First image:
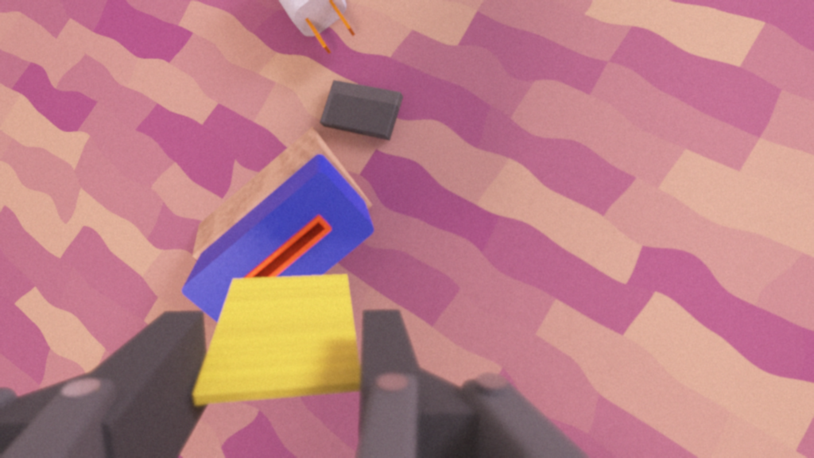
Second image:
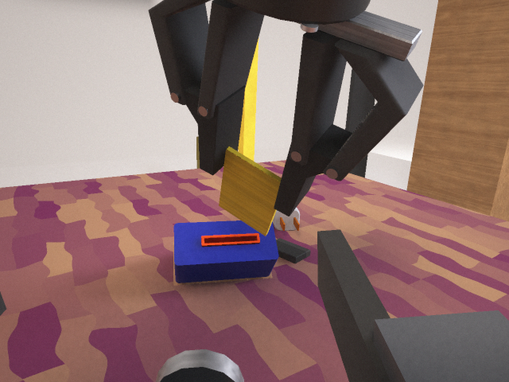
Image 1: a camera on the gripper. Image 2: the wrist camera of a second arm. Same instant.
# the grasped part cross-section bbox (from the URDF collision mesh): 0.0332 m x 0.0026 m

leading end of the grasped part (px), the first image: (291, 280)
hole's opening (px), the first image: (284, 256)
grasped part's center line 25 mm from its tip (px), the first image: (287, 324)
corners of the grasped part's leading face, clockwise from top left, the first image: (233, 278), (347, 274), (347, 281), (233, 286)
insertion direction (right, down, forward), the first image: [-0.18, -0.35, 0.92]
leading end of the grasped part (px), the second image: (242, 219)
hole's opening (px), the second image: (231, 239)
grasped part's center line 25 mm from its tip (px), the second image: (248, 196)
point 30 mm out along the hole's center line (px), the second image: (236, 215)
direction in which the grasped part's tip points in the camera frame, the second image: [-0.15, 0.56, 0.81]
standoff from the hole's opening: 24.6 mm
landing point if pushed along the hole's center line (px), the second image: (237, 238)
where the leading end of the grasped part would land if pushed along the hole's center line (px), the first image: (294, 248)

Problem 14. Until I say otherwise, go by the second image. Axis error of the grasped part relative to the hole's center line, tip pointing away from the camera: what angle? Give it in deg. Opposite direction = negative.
0

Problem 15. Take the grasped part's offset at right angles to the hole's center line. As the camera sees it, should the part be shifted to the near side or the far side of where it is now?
the near side

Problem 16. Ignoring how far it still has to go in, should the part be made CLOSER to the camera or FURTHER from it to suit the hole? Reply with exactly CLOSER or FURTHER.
CLOSER

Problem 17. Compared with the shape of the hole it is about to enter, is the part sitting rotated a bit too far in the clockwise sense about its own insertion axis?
Yes

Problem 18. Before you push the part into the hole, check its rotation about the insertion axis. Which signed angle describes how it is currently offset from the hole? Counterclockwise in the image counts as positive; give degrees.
-41°
